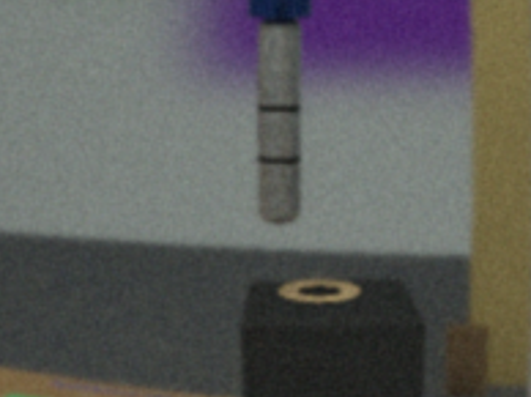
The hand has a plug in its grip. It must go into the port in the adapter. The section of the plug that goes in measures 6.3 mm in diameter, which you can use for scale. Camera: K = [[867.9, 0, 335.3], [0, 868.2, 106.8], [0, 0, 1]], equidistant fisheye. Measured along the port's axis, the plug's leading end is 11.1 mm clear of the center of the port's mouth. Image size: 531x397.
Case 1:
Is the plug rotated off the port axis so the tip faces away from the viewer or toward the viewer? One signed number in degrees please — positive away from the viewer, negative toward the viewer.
2

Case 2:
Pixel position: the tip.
(279, 220)

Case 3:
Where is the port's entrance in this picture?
(319, 290)

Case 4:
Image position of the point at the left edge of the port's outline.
(296, 291)

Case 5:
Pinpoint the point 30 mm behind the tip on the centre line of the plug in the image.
(279, 18)

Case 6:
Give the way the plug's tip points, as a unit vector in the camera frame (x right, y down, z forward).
[-0.01, 1.00, 0.09]

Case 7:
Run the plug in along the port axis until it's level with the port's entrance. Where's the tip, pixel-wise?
(280, 292)

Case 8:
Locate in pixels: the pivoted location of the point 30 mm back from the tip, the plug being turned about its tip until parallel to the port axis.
(278, 18)

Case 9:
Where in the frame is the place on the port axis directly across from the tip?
(318, 219)
